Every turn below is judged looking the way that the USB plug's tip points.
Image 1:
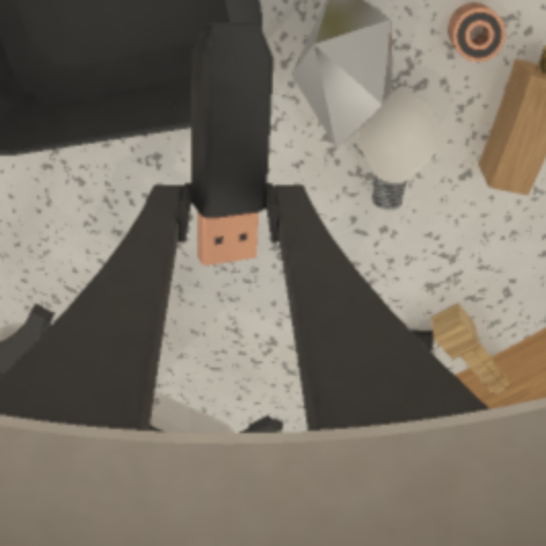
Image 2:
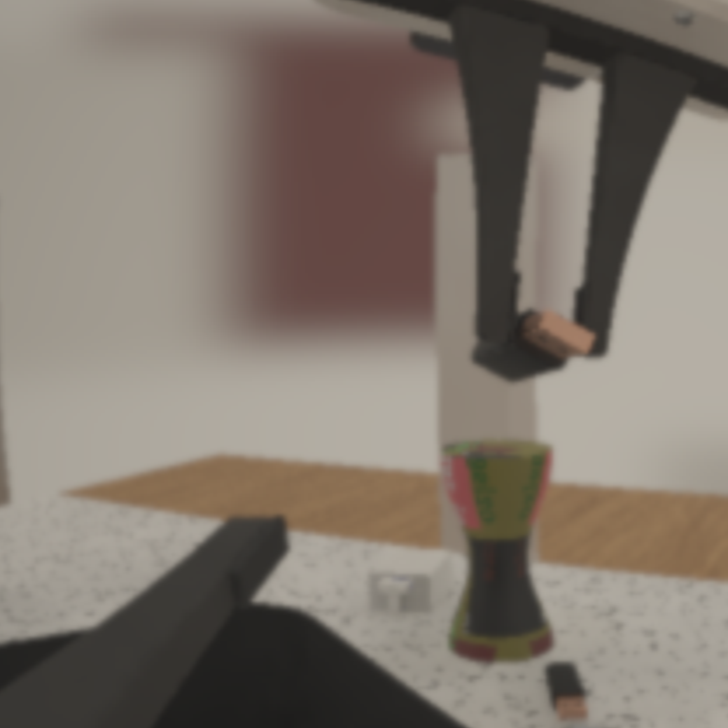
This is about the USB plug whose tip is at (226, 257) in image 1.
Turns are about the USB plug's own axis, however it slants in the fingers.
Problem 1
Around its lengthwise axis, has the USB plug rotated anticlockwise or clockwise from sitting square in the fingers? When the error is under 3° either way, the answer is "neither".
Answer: anticlockwise
